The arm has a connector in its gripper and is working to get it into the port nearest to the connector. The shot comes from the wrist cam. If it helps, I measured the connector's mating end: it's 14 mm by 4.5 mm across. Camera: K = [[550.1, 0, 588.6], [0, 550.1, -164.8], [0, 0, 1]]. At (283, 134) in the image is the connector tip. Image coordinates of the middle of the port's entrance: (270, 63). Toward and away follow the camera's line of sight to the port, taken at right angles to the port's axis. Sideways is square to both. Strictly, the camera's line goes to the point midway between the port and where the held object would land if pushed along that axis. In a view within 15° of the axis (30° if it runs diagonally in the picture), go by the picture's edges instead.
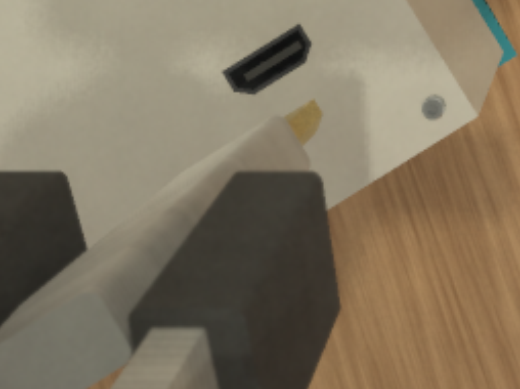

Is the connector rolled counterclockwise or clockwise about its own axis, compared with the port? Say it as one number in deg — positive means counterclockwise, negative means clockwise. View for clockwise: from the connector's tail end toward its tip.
0
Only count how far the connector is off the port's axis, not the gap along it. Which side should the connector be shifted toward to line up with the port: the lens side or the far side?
the far side
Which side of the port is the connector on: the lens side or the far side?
the lens side
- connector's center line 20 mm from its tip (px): (188, 226)
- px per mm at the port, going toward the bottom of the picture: 5.8
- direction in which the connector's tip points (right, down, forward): [0.00, 0.00, 1.00]
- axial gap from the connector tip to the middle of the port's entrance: 11.1 mm
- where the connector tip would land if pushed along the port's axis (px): (318, 99)
